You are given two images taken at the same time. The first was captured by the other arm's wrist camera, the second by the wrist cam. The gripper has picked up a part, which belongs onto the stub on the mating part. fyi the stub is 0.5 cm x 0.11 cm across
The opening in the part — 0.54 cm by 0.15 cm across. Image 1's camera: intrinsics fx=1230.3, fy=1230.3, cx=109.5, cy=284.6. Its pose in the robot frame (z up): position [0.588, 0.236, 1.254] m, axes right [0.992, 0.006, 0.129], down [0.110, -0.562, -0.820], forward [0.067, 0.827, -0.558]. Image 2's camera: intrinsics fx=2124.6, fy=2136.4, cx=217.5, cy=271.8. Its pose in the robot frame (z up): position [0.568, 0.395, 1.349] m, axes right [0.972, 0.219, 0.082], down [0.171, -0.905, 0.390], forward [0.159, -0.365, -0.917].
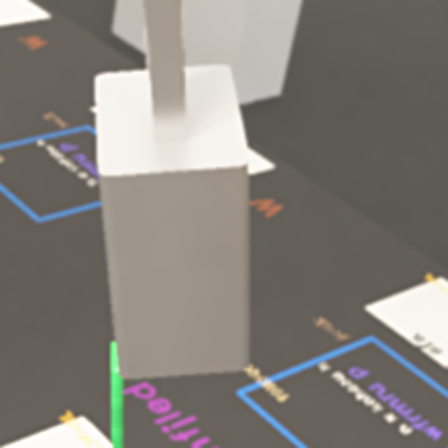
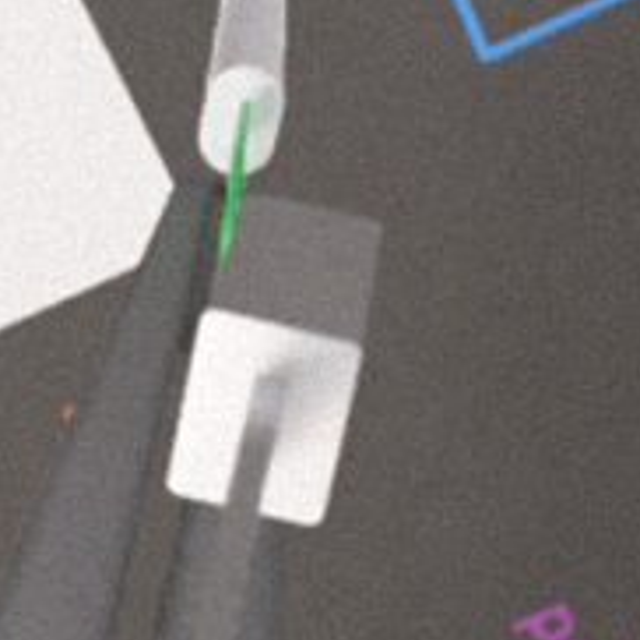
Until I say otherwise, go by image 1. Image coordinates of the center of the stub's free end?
(117, 354)
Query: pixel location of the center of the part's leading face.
(178, 319)
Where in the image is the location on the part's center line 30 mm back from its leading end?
(163, 32)
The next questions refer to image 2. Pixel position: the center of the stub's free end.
(228, 261)
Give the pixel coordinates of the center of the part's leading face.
(294, 288)
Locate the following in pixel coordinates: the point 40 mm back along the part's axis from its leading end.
(231, 552)
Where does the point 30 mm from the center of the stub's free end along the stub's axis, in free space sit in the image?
(216, 393)
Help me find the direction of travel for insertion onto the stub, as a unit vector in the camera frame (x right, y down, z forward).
[0.03, -0.32, 0.95]
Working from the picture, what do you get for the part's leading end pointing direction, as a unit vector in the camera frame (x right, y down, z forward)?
[0.14, -0.43, 0.89]
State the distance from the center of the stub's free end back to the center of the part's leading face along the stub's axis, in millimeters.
3.8 mm
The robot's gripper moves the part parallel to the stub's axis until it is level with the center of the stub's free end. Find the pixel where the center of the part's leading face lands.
(294, 273)
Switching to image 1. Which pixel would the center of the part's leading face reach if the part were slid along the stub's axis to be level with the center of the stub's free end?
(177, 353)
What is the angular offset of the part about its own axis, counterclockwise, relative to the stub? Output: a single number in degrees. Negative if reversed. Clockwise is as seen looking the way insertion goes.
1
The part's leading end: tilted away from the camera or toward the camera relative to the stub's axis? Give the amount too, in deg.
away, 8 degrees
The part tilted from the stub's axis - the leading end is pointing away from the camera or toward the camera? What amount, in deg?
away, 8 degrees
